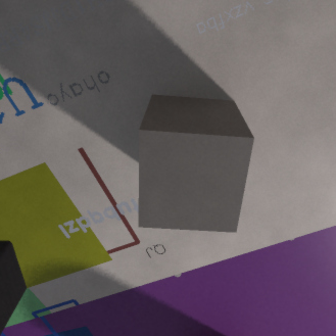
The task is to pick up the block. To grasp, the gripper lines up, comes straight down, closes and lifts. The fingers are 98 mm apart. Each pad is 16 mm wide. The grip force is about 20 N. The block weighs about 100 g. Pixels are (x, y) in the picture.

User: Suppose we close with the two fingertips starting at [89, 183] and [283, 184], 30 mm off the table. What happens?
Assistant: It's held firmly, and lifts cleanly.
